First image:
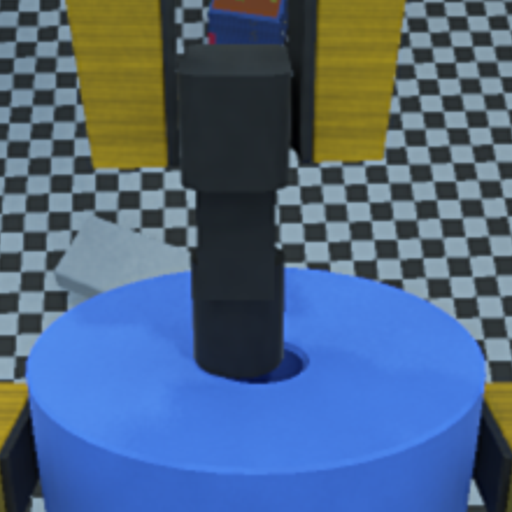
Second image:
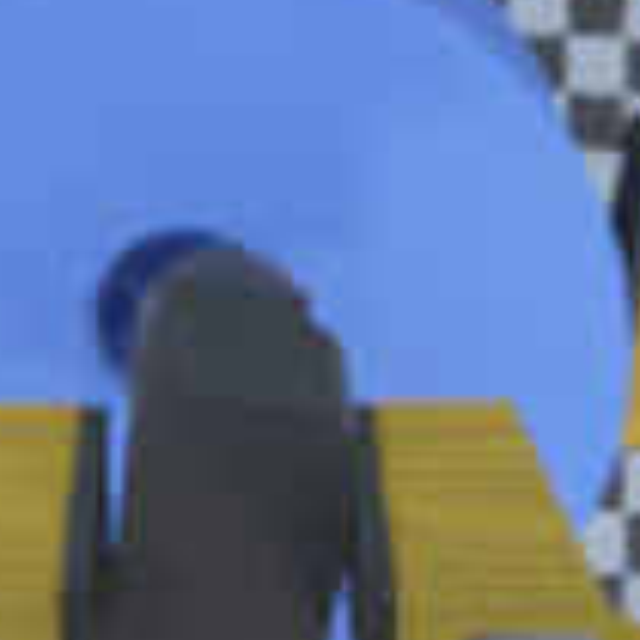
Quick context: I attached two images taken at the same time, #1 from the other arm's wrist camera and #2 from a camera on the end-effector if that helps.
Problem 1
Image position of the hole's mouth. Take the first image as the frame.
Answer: (258, 359)
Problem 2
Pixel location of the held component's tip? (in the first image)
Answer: (238, 358)
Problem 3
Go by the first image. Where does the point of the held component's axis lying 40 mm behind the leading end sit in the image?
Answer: (235, 61)
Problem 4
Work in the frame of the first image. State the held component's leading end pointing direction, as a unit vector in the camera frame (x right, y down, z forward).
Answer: [0.00, 0.88, 0.48]
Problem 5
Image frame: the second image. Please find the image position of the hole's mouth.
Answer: (185, 322)
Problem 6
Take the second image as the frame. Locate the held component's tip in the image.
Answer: (223, 326)
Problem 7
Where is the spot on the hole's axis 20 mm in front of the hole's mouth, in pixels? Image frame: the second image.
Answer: (181, 438)
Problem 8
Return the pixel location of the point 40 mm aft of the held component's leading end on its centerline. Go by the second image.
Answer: (224, 593)
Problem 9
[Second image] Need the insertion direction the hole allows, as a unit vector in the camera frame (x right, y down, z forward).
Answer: [-0.01, -0.41, 0.91]
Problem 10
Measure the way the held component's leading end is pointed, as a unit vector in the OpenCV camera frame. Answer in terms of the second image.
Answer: [-0.01, -0.41, 0.91]
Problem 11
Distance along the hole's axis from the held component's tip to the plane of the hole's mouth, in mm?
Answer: 0.2 mm
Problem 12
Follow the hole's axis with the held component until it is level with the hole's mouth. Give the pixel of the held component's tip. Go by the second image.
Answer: (223, 326)
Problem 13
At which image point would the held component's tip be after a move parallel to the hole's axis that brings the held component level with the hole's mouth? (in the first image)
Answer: (238, 359)
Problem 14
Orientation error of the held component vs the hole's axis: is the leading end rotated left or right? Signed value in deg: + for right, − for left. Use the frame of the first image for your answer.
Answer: 0
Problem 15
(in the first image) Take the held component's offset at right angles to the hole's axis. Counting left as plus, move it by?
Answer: -2.8 mm
